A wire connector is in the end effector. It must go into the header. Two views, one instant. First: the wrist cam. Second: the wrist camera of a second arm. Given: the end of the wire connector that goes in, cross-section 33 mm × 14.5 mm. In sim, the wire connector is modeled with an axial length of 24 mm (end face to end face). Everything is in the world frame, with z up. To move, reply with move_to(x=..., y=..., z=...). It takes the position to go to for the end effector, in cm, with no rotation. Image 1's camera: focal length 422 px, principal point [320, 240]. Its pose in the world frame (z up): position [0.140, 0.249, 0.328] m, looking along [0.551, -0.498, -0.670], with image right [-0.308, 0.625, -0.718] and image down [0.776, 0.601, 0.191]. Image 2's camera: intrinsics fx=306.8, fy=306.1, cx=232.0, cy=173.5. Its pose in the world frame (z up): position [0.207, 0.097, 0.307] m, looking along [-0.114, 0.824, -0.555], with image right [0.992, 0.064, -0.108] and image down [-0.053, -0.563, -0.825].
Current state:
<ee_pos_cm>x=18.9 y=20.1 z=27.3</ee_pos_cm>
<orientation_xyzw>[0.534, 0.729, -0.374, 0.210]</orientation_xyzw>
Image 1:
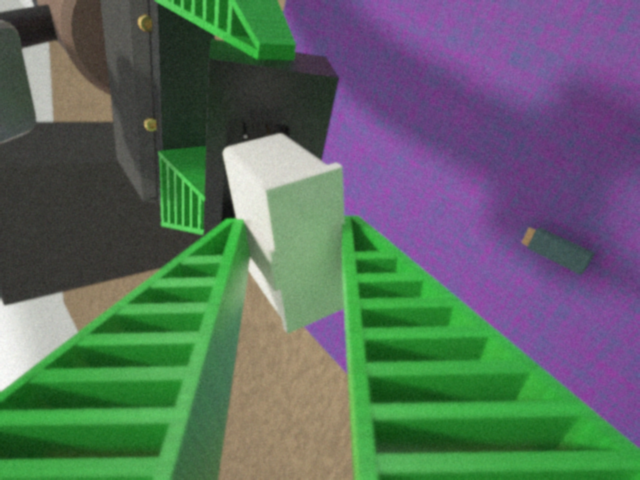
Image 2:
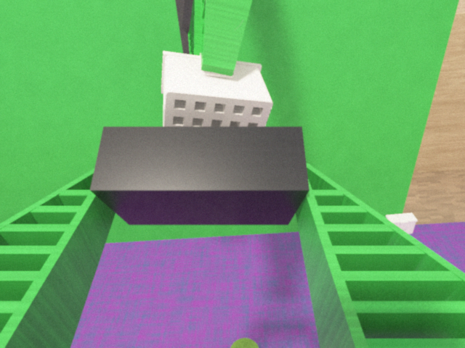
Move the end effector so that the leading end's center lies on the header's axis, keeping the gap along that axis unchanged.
move_to(x=19.1, y=20.0, z=27.4)
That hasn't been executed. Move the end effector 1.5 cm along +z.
move_to(x=18.9, y=20.1, z=28.8)
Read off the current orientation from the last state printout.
[0.534, 0.729, -0.374, 0.210]
